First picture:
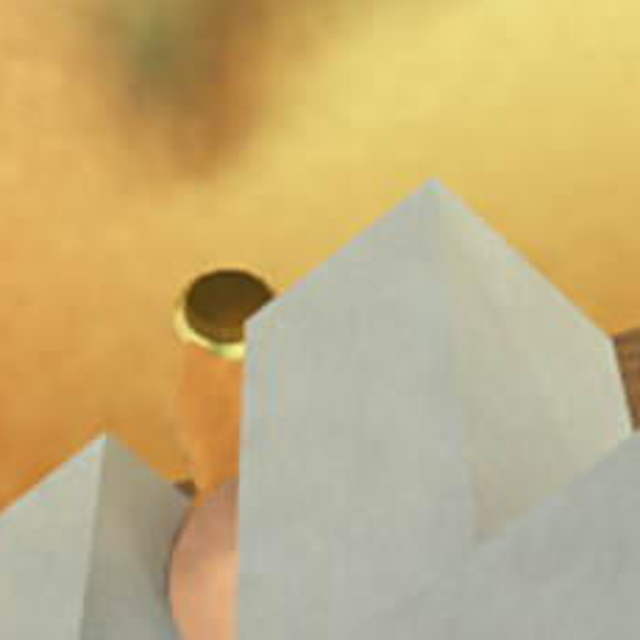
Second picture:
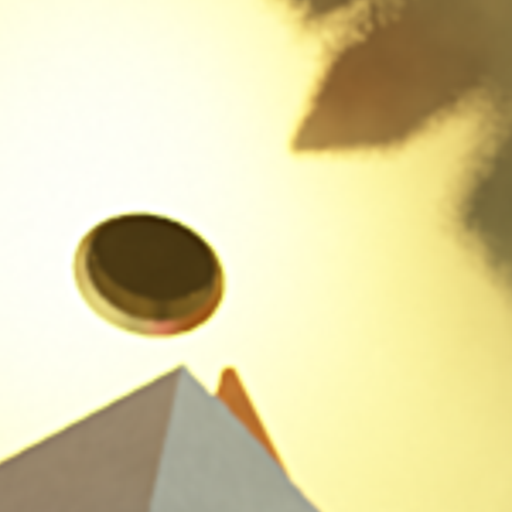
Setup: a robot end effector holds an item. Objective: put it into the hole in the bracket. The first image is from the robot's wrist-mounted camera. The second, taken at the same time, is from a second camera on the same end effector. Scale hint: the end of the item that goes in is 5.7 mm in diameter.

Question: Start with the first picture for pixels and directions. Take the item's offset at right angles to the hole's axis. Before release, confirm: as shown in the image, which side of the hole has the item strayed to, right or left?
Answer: Left
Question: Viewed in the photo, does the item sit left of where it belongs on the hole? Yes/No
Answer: Yes
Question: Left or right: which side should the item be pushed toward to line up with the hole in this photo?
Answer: right
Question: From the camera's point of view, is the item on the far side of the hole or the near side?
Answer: The near side
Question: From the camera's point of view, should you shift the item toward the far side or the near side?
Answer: The far side
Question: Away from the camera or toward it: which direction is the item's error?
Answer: Toward the camera.
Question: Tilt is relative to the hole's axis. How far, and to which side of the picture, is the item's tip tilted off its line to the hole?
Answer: 14° to the left
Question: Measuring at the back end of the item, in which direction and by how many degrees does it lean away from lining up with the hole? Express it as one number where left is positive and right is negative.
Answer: -14°
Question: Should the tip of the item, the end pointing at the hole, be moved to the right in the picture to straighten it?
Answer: Yes
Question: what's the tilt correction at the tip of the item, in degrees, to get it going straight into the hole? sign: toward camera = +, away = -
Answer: +15°
